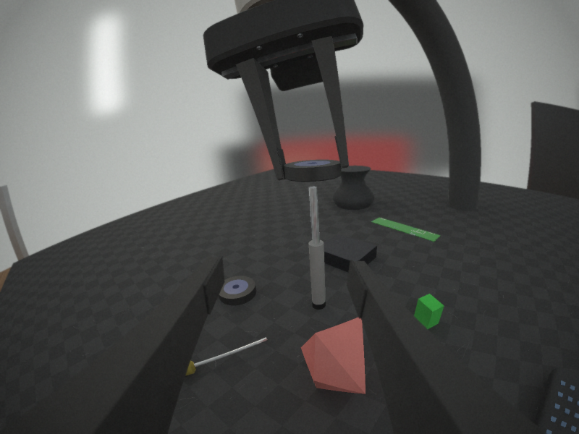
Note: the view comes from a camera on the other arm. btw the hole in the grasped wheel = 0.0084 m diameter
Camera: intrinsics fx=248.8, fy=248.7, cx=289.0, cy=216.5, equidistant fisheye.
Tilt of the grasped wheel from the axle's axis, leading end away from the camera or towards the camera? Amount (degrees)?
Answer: 1° towards

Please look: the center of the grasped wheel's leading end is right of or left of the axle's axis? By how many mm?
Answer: 1.1 mm right

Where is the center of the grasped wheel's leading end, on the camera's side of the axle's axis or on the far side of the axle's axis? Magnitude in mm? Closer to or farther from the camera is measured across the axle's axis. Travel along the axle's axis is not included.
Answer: Unclear from this view: somewhere between 10.0 mm to the camera's side and 5.0 mm to the far side. I'd look again from closer, or from another side.

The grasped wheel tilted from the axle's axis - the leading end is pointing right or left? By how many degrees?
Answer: 0°
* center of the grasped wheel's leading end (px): [313, 176]
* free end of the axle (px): [312, 187]
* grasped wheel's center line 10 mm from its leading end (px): [312, 164]
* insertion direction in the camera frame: [0.09, 0.93, 0.34]
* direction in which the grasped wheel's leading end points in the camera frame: [0.08, 0.94, 0.33]
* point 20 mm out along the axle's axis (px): [310, 164]
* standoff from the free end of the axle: 10.4 mm
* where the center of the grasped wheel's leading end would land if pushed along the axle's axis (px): [314, 188]
